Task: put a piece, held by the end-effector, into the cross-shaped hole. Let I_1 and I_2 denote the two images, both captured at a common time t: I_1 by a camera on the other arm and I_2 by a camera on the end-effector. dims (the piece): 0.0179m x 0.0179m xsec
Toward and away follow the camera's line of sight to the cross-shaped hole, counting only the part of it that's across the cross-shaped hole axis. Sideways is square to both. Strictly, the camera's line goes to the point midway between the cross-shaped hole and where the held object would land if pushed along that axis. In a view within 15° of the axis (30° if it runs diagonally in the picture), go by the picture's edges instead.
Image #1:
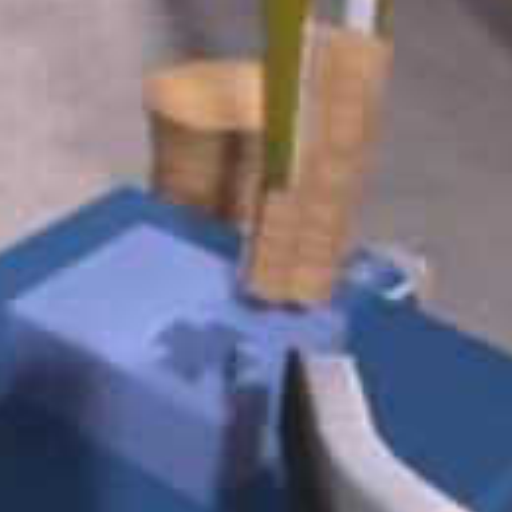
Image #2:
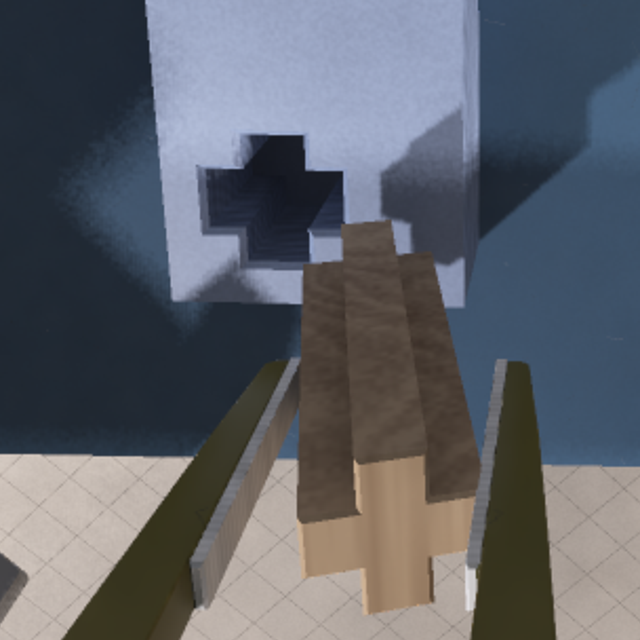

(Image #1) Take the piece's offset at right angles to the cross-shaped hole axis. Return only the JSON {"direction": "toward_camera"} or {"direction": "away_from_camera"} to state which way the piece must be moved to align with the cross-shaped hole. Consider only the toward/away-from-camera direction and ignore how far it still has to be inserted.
{"direction": "toward_camera"}
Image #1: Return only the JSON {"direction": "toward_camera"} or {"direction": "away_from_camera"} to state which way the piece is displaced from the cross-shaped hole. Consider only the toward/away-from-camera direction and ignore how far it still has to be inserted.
{"direction": "away_from_camera"}
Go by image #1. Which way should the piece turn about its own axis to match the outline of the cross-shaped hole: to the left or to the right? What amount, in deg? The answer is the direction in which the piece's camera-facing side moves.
left, 1°
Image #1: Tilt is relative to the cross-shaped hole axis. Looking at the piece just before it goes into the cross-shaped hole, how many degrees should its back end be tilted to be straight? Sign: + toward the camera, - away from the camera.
+12°
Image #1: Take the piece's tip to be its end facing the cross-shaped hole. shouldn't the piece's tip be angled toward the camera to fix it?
no
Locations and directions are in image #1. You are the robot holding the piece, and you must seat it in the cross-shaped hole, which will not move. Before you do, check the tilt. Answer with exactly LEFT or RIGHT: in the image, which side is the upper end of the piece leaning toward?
RIGHT
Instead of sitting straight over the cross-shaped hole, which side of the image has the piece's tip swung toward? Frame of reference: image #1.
Left
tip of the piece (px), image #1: (283, 289)
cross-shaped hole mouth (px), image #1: (203, 344)
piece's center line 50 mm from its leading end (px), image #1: (338, 47)
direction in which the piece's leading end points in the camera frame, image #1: [-0.14, 0.86, 0.49]
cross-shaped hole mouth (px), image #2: (273, 201)
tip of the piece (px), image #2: (369, 278)
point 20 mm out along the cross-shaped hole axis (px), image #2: (229, 262)
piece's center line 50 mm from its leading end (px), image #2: (393, 513)
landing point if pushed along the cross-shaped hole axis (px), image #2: (380, 251)
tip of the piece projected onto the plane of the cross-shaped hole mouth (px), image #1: (279, 325)
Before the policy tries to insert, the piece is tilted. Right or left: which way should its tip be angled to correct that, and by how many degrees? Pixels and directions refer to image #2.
Right, 12 degrees
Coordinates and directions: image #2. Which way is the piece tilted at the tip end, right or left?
Left
